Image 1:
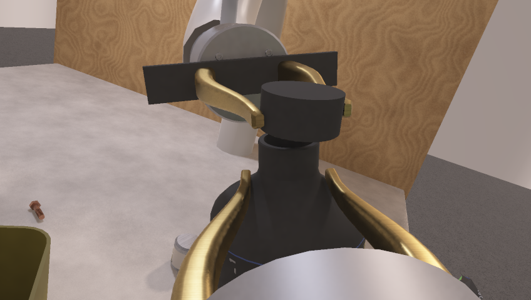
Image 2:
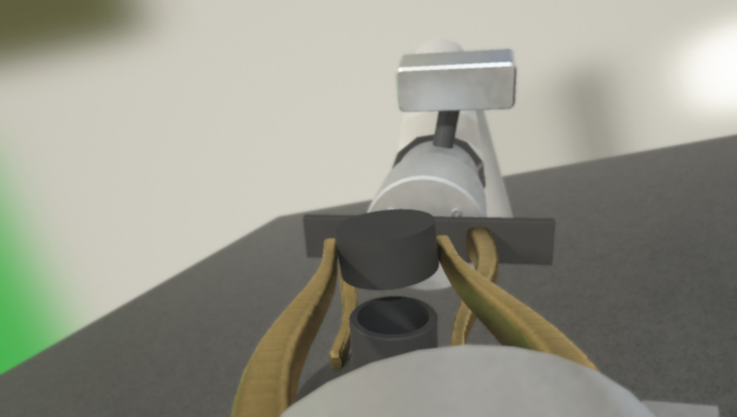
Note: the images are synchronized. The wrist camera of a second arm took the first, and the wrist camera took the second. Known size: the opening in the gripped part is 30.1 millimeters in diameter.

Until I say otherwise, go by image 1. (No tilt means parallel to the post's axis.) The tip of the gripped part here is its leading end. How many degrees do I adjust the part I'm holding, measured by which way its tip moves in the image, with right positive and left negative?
4.6°
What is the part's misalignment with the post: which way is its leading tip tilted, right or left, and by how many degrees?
Left, 4.6 degrees
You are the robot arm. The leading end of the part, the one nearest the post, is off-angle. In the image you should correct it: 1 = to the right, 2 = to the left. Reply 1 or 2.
1
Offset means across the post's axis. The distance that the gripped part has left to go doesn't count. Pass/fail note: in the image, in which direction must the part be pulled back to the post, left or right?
Left
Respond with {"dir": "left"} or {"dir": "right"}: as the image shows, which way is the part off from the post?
{"dir": "right"}
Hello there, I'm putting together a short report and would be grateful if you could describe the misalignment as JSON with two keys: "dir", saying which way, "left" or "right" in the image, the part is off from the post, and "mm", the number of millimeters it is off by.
{"dir": "right", "mm": 4.4}
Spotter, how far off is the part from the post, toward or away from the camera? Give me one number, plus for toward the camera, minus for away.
+14.3 mm
